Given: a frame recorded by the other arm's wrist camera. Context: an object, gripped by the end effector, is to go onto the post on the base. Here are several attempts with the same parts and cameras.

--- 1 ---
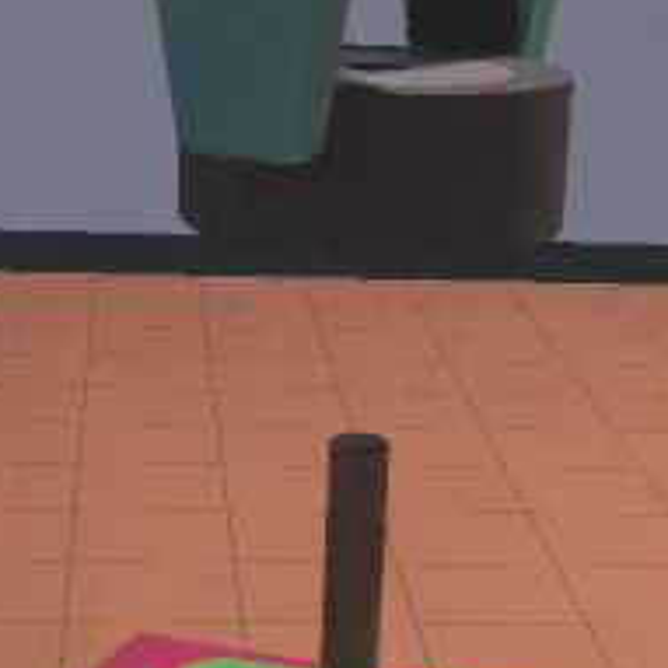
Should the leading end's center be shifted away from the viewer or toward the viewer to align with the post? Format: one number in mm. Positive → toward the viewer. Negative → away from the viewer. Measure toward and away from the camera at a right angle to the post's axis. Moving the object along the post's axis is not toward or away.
0.0

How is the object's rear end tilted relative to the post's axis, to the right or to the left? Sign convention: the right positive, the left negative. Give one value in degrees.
0
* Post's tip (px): (359, 439)
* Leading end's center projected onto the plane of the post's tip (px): (359, 439)
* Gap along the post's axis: 27.9 mm

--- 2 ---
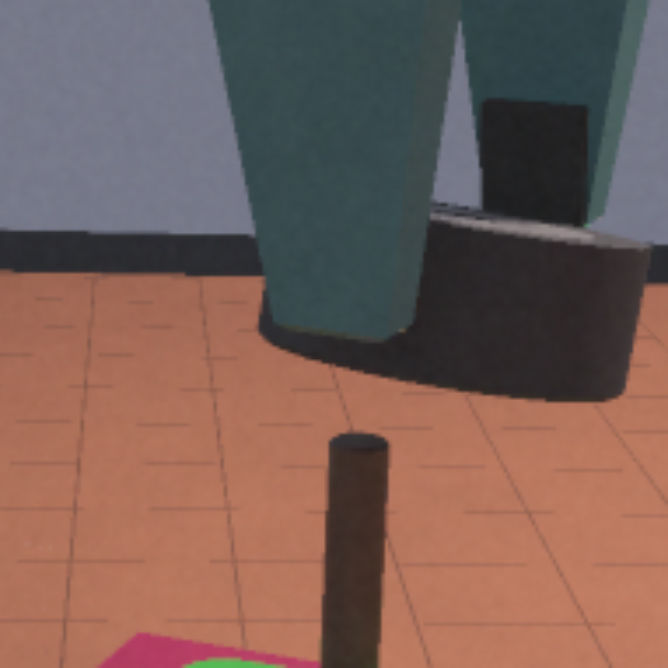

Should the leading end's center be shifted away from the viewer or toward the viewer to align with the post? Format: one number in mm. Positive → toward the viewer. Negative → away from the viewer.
4.6

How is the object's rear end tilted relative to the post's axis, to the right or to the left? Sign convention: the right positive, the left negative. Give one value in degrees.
7
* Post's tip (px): (359, 439)
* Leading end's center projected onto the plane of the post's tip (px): (435, 433)
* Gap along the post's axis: 9.2 mm

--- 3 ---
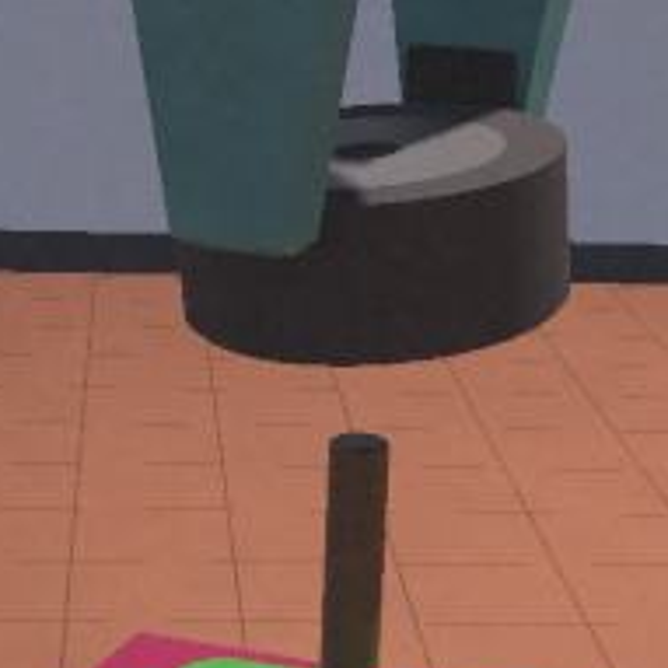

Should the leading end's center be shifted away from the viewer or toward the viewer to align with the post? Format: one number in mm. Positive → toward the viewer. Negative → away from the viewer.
-4.1

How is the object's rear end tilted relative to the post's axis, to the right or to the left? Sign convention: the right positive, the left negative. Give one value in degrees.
-6
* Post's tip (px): (359, 439)
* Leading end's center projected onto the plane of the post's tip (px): (369, 449)
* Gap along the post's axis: 18.9 mm

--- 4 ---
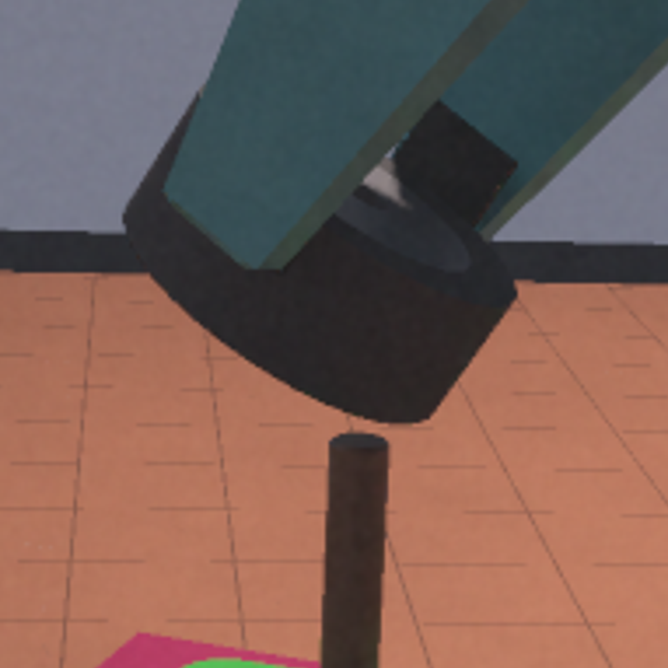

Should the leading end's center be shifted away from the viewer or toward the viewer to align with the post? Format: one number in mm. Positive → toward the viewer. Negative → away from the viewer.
6.7

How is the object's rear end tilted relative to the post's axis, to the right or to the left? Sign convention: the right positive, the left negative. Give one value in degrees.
31
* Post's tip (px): (359, 439)
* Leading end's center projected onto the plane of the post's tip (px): (275, 421)
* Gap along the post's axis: 14.7 mm

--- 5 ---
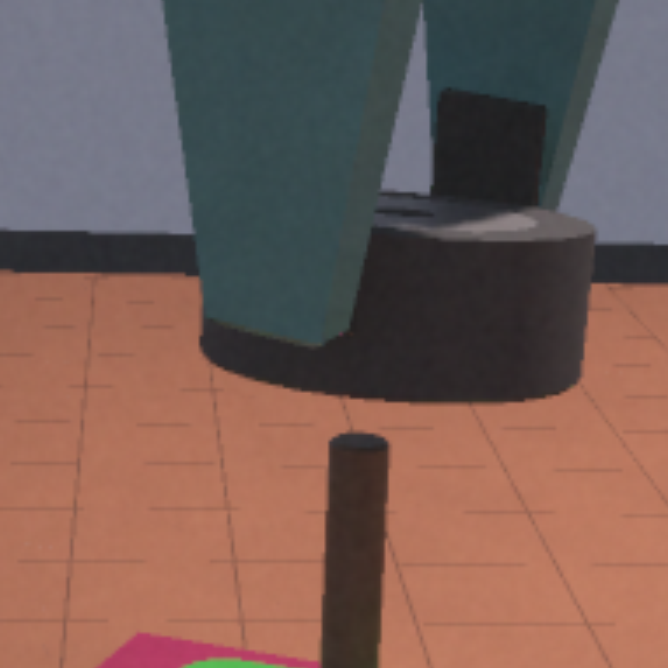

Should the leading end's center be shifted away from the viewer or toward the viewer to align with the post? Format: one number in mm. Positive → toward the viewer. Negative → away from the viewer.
-3.0

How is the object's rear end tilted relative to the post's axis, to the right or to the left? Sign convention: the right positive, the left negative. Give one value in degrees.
2
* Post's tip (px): (359, 439)
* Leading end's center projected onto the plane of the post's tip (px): (385, 447)
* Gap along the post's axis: 10.7 mm

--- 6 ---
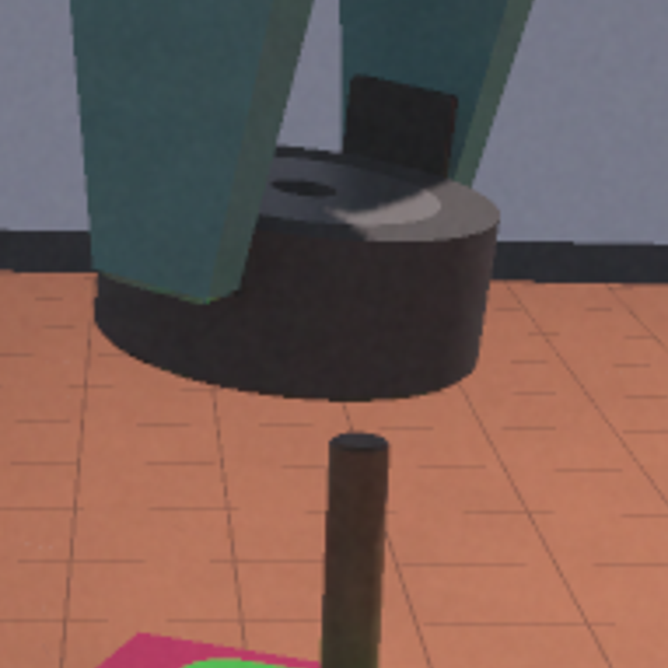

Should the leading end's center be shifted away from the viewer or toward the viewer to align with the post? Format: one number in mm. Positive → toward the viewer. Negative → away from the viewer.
-5.3

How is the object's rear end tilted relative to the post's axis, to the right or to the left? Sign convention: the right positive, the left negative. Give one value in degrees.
5
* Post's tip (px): (359, 439)
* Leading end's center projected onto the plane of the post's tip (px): (282, 448)
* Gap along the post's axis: 14.0 mm

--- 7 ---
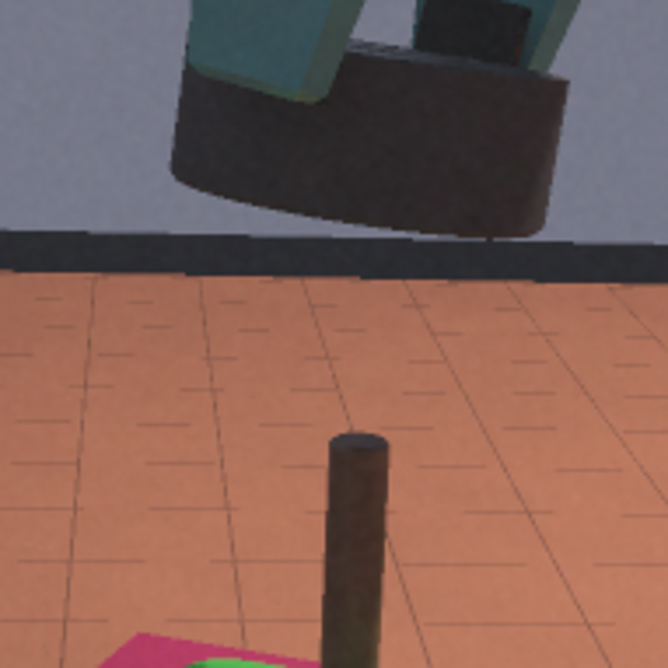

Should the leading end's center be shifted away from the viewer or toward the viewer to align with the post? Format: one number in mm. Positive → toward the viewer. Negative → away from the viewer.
5.3

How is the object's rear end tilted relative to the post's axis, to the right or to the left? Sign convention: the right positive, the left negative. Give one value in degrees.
6
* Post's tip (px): (359, 439)
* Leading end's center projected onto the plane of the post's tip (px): (346, 427)
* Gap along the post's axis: 29.3 mm

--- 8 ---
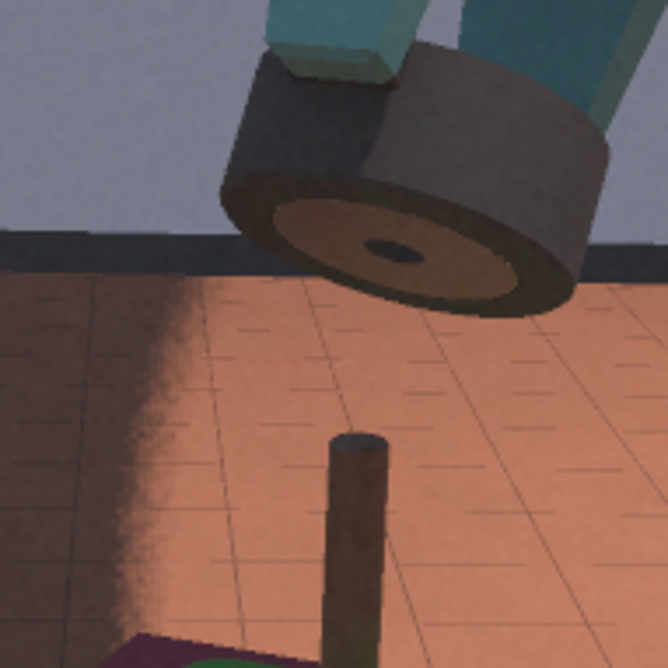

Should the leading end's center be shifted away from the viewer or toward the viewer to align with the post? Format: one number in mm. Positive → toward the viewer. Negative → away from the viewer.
10.7

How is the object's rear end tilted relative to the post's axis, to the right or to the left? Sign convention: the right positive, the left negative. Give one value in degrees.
13
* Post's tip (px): (359, 439)
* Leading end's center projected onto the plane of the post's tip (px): (385, 417)
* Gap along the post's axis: 22.3 mm
